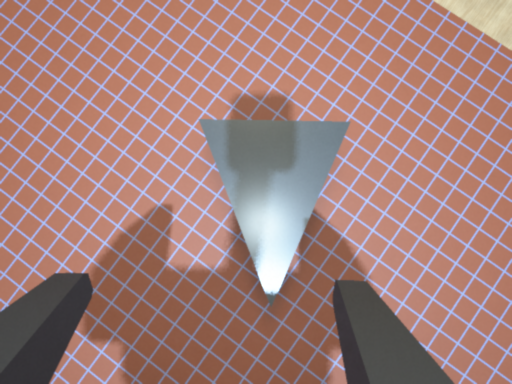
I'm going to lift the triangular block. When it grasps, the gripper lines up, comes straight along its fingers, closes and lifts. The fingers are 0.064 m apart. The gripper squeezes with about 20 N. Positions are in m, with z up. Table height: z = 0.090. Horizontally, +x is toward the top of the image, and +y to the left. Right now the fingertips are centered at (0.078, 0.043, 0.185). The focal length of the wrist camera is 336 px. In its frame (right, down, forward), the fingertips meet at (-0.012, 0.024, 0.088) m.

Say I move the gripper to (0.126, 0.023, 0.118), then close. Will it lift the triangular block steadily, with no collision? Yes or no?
No

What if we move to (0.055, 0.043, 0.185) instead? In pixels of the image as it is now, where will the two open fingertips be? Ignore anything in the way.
(86, 370) and (335, 378)

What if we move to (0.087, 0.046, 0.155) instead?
(124, 240) and (304, 245)

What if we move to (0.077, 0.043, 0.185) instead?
(90, 282) and (333, 289)

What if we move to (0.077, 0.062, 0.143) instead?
(95, 264) and (260, 268)

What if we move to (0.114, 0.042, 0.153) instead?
(140, 166) and (313, 170)

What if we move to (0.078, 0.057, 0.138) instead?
(112, 262) and (271, 266)
